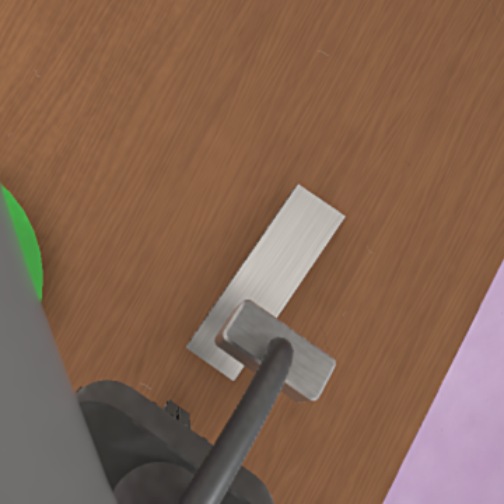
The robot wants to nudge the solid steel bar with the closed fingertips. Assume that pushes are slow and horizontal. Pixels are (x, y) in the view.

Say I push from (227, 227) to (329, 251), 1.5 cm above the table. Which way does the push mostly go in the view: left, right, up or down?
right

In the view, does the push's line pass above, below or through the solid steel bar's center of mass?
Above it

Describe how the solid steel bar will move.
It slides, and turns clockwise by about 40° (seen from above).
